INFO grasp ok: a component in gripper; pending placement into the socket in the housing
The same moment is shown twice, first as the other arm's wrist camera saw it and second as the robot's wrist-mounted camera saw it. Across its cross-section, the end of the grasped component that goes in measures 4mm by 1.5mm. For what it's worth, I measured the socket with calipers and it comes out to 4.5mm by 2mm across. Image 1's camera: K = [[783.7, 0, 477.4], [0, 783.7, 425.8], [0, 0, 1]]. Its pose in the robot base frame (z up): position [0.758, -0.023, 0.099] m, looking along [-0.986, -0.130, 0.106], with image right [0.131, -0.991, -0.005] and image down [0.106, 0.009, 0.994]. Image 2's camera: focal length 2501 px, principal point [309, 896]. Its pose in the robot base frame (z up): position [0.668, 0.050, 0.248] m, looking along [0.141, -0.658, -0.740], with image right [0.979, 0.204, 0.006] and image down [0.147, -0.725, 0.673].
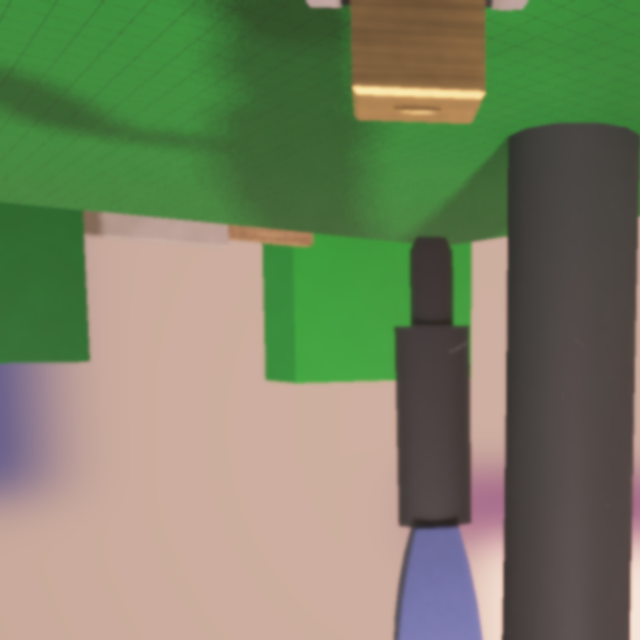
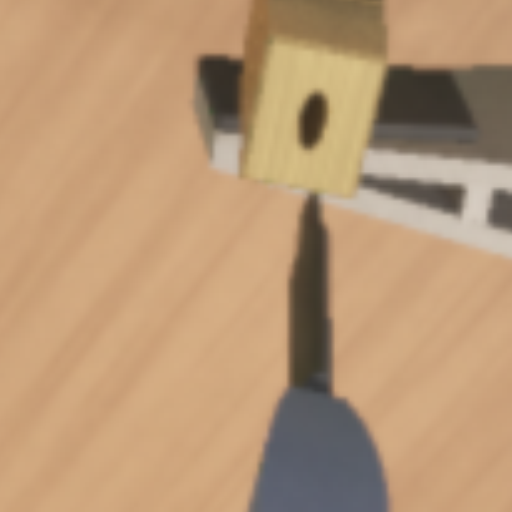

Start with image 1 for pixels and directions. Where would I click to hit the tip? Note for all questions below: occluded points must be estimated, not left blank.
[431, 237]
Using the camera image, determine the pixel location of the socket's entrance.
[417, 109]
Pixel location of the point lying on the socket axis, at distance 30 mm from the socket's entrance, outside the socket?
[420, 443]
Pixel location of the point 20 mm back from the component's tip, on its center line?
[434, 454]
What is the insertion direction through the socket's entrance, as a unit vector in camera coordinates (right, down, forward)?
[0.00, -0.99, -0.11]
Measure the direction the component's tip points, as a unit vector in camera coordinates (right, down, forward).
[-0.01, -0.99, -0.11]
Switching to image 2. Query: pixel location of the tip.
[309, 209]
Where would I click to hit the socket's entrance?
[312, 121]
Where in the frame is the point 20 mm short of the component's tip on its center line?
[309, 363]
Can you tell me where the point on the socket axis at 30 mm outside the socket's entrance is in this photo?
[315, 336]
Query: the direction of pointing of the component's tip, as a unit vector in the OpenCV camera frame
[0.00, -0.68, 0.73]
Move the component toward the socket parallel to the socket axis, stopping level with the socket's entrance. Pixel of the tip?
[308, 135]
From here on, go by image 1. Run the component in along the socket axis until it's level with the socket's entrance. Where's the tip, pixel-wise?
[429, 110]
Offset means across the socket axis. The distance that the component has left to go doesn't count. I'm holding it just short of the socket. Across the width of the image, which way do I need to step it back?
To the left.
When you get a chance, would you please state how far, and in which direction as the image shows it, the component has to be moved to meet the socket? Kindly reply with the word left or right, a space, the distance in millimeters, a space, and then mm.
left 1.2 mm
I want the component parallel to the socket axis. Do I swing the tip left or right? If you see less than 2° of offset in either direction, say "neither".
neither
